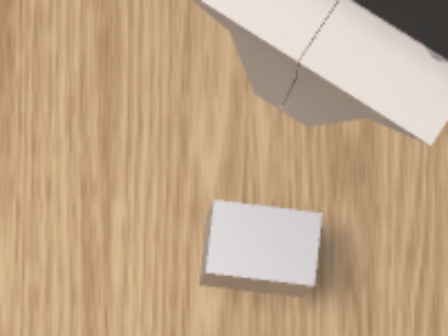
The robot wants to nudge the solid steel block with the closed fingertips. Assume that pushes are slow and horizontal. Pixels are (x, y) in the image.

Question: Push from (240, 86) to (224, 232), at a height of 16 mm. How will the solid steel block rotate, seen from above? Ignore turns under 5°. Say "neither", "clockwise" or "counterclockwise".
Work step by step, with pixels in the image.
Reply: In the image, it goes mostly down.
The center of mass is at (259, 249). Projected to the push's height, it's at (262, 245).
The push's line passes left of the center of mass.
Pushing down, left of the center of mass, turns it counterclockwise.
Answer: counterclockwise
